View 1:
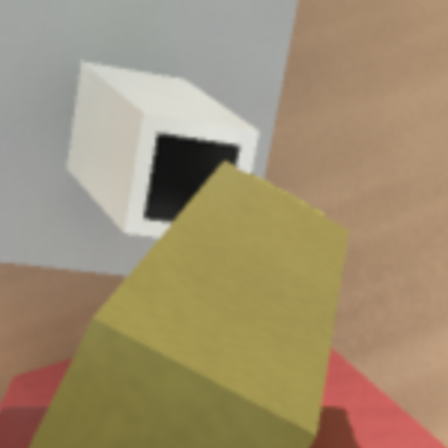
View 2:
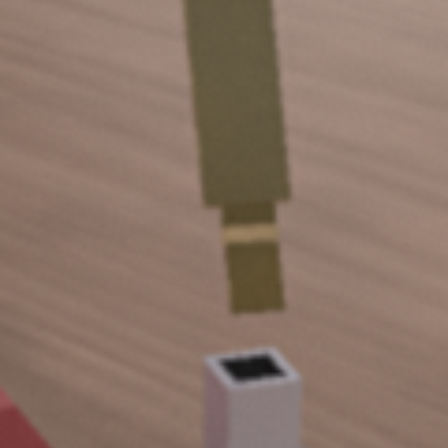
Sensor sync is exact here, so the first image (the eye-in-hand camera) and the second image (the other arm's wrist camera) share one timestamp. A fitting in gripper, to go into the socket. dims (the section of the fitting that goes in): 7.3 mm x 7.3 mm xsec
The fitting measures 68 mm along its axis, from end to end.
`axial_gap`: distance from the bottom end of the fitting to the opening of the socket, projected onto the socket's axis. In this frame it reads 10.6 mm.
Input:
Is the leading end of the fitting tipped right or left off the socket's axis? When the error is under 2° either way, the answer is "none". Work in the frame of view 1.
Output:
right
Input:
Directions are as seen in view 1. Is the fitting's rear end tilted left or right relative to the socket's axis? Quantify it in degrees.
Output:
23° left
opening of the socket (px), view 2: [252, 368]
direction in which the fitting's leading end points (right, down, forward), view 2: [0.08, 0.99, 0.12]
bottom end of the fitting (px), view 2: [257, 312]
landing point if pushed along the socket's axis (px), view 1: [231, 197]
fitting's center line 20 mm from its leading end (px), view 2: [243, 168]
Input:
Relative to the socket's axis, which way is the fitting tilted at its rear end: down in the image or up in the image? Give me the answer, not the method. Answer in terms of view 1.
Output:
up
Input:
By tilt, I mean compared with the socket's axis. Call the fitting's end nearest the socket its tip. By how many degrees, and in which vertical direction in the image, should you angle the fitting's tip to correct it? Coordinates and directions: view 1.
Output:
7° up
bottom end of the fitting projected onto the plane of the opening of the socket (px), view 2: [256, 380]
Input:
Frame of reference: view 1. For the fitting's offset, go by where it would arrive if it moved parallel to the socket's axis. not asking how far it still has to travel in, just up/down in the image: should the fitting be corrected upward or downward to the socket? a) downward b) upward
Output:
b
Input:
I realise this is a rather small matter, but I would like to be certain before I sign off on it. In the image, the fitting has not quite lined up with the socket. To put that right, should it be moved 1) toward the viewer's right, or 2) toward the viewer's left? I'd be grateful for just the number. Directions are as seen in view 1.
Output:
2
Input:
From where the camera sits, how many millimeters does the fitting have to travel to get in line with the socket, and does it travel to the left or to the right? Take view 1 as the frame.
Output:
4 mm, to the left
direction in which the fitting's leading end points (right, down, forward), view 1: [0.00, -0.36, 0.93]
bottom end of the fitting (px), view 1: [267, 229]
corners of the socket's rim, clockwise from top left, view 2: [217, 360], [267, 353], [287, 375], [236, 383]
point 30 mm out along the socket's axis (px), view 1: [303, 280]
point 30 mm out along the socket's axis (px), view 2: [255, 170]
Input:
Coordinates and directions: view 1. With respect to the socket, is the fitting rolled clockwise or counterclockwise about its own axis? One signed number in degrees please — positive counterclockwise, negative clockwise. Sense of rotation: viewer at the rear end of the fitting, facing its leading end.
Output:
-17
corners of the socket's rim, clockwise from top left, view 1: [158, 133], [239, 146], [224, 228], [144, 217]
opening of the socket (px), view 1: [191, 182]
